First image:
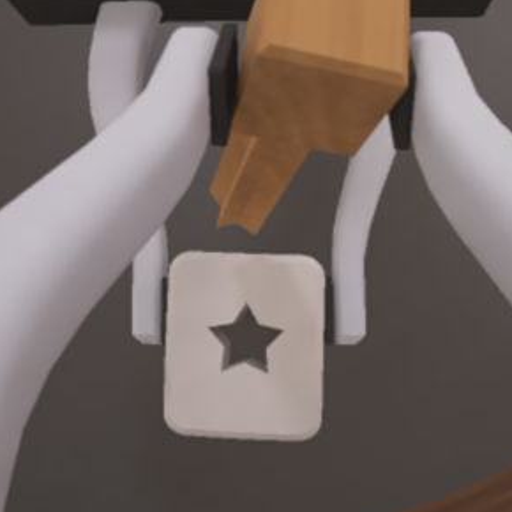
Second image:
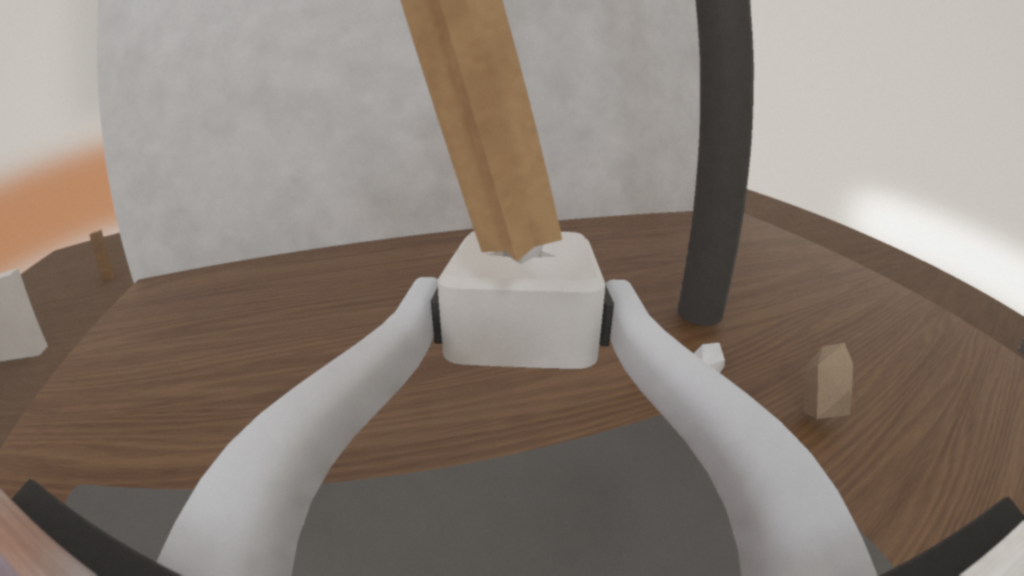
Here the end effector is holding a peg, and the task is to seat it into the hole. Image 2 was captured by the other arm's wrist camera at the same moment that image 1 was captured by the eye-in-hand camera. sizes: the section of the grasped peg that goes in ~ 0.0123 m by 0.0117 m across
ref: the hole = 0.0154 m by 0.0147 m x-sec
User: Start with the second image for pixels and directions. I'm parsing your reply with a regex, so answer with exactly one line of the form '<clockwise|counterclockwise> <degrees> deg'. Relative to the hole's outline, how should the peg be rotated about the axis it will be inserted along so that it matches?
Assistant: counterclockwise 6.2 deg
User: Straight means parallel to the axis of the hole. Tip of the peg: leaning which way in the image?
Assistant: Right
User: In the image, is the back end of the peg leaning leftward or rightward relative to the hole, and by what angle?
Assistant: Leftward, 14.3°
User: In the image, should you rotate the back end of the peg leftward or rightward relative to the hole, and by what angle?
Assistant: Rightward, 14.3°
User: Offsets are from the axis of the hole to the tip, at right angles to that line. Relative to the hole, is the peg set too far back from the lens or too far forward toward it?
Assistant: Too far forward toward the lens, 26.4 mm.
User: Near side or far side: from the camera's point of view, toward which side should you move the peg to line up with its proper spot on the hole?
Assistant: Far side
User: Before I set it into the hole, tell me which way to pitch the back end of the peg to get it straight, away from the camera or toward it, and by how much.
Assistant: Away from the camera by 11.4°
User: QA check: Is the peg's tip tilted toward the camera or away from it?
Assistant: The tip is tilted 11.4° away from the camera.
